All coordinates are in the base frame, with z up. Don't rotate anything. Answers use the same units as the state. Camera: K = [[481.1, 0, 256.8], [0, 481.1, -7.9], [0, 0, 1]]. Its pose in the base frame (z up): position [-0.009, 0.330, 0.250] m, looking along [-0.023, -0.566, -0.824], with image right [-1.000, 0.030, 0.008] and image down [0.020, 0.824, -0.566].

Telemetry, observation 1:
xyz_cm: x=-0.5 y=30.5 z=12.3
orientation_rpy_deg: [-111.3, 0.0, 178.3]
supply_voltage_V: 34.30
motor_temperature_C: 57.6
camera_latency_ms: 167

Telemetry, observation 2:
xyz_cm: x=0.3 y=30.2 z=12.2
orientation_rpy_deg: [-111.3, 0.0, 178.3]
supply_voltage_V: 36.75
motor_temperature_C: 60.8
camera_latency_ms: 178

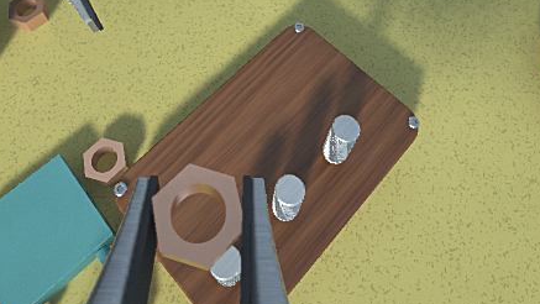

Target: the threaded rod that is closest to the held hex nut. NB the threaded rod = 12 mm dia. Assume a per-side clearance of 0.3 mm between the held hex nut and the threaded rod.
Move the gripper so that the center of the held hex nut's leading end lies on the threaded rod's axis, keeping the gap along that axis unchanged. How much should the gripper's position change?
x=-0.3 y=0.3 z=0.0
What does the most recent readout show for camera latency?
178 ms
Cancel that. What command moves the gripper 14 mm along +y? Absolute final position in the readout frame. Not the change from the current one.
x=0.3 y=31.6 z=12.2
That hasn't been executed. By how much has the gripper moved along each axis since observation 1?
x=0.8 y=-0.3 z=-0.1
